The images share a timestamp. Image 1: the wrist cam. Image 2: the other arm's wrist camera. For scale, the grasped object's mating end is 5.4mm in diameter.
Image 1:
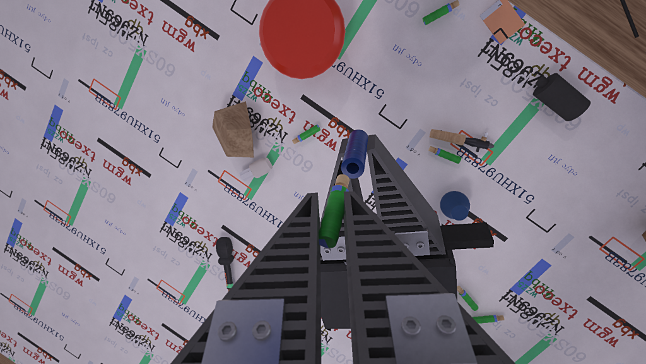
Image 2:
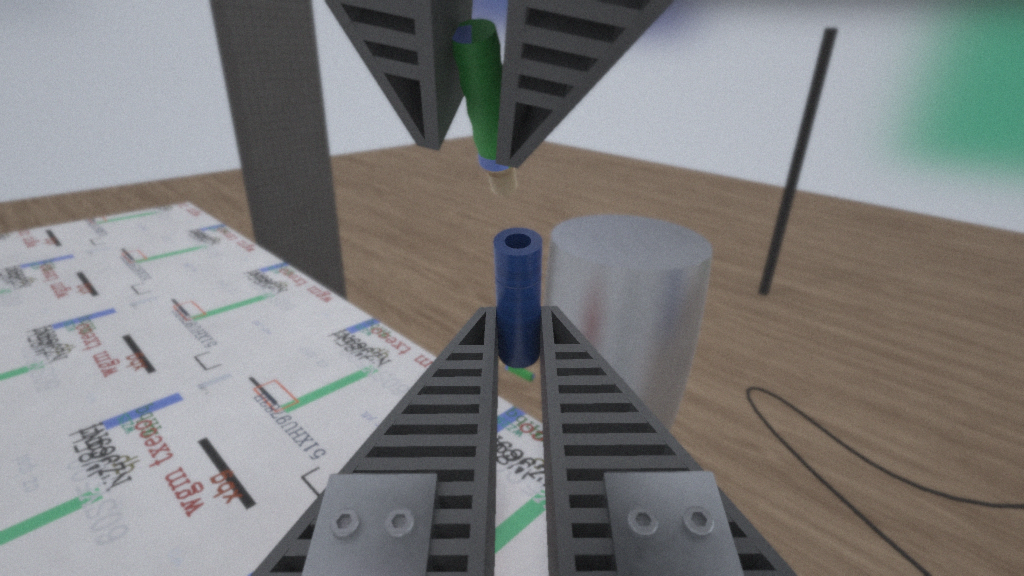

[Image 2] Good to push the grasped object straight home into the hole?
No. Swing the grasped object's back end 7° right and 14° to the far side, pivoting on its leading end. Move the grasped object 2.6 mm right and 1.7 mm to the near side. Then guide it straight in.
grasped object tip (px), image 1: [343, 178]
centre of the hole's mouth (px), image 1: [352, 168]
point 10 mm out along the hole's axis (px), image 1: [350, 179]
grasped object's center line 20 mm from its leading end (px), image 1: [333, 215]
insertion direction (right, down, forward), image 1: [0.17, -0.49, 0.85]
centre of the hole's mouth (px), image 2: [517, 240]
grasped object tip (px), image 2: [504, 186]
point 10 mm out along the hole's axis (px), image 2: [517, 199]
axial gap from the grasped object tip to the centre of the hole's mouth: 12.0 mm
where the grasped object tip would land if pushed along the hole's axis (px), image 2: [505, 236]
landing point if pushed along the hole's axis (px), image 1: [346, 165]
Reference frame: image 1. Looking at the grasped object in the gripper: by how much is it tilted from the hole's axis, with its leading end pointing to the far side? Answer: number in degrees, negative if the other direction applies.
-16
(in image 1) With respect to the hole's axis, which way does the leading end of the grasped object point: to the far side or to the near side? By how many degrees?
16° to the near side
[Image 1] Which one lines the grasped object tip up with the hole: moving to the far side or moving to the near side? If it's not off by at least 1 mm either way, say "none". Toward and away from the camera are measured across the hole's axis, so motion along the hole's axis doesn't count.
none
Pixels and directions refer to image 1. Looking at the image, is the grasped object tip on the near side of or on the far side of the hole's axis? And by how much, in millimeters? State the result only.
0.6 mm to the near side
